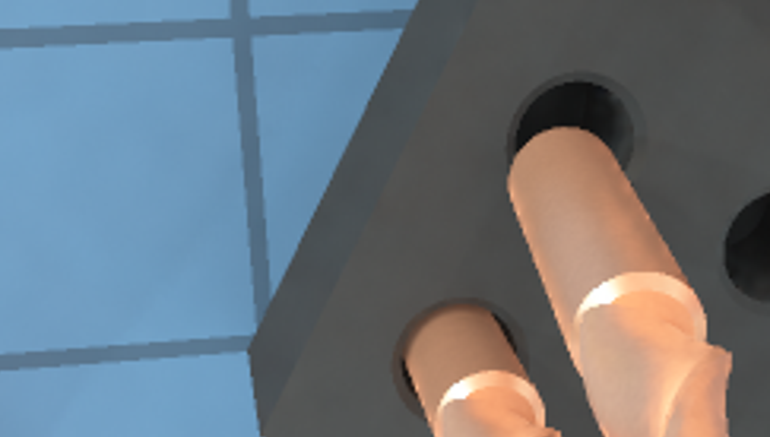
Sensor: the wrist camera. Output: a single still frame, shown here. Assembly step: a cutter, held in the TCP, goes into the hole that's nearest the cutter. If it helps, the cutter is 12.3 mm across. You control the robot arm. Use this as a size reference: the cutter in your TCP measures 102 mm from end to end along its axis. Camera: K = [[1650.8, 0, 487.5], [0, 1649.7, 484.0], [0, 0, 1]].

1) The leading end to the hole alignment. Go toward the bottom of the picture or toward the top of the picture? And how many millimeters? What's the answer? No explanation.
Up, 2.5 mm

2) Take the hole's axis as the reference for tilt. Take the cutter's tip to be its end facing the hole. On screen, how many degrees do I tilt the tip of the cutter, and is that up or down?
4.3°, down

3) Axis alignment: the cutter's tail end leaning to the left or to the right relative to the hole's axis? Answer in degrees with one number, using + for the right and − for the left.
-3.8

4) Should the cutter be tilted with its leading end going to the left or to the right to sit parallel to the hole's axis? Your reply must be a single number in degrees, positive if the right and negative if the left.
-3.8

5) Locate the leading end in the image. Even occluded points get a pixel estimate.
[561, 177]

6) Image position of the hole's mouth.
[577, 145]

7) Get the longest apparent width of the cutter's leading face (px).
88 px

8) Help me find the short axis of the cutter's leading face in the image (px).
82 px

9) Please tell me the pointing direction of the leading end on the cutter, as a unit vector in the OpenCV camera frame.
[-0.11, -0.48, 0.87]

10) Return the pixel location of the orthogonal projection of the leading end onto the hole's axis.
[587, 154]

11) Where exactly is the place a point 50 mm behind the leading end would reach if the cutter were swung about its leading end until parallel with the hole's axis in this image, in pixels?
[690, 317]

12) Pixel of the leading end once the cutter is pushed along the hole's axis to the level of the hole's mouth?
[552, 168]
